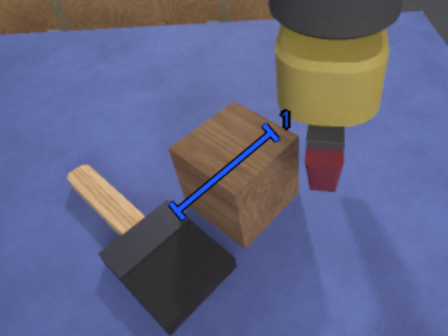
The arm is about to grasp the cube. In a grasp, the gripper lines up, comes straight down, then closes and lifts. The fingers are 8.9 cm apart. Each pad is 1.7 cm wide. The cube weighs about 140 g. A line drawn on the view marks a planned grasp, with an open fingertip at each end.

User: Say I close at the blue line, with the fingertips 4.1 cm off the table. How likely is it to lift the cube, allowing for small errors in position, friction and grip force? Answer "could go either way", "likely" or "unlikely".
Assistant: likely
